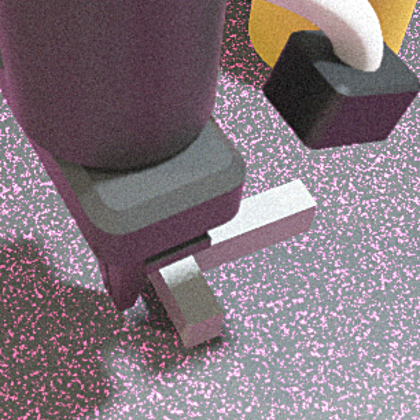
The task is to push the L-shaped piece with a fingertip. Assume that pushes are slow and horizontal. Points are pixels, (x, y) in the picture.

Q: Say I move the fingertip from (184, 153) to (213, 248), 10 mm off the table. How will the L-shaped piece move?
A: It slides along with almost no turn.

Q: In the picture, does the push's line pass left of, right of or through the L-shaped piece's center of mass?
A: Through it

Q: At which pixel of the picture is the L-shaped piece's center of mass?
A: (217, 252)
